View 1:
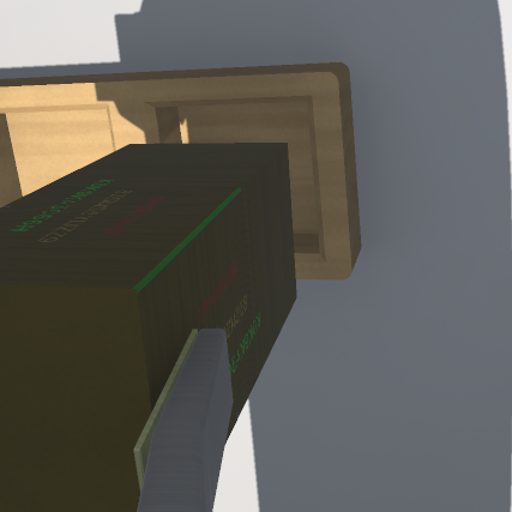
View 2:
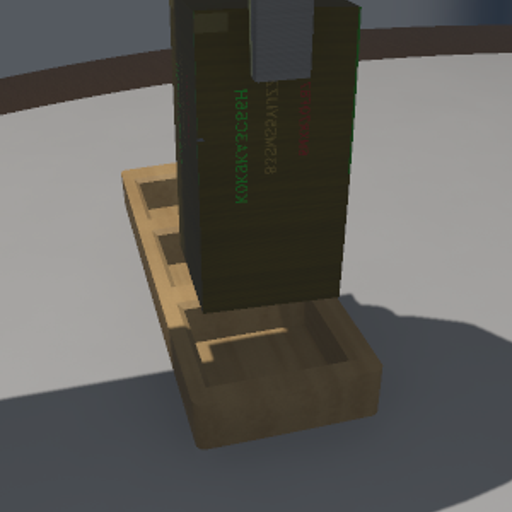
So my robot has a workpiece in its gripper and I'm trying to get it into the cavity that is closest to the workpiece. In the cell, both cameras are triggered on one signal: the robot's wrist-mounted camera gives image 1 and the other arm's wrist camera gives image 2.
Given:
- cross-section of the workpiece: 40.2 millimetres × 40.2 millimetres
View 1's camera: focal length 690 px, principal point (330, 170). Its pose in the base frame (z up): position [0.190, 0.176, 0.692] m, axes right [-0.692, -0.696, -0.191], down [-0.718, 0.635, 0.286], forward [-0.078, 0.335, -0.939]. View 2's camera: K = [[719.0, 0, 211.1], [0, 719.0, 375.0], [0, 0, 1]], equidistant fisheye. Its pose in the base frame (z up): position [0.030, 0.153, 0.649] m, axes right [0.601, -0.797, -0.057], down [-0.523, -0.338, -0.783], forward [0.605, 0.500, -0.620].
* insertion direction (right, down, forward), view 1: [0.19, -0.29, 0.94]

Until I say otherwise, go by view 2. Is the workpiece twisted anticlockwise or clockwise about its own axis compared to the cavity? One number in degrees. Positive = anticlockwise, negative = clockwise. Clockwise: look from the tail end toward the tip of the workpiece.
-1
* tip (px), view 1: (214, 221)
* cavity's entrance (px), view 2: (262, 329)
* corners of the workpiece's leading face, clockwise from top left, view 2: (180, 245), (299, 232), (339, 297), (202, 314)
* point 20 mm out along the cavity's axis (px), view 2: (261, 276)
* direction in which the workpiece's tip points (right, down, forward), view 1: [0.16, -0.25, 0.95]
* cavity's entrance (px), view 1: (235, 183)

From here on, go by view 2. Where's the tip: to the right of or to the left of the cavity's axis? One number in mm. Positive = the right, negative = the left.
-2

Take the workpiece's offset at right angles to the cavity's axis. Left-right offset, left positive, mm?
2 mm
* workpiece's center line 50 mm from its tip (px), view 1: (125, 310)
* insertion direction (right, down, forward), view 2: [0.06, 0.78, 0.62]
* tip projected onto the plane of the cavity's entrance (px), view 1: (244, 191)
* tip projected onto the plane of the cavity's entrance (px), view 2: (257, 334)

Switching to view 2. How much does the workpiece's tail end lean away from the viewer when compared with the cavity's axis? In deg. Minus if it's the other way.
-1
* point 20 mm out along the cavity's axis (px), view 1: (210, 206)

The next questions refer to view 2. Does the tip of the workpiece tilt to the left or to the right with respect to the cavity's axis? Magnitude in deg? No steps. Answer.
left, 2°

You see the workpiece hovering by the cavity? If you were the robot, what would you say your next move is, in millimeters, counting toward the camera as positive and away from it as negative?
-3 mm
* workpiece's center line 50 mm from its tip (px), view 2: (257, 114)
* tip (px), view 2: (255, 269)

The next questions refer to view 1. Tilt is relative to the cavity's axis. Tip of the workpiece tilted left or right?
Left
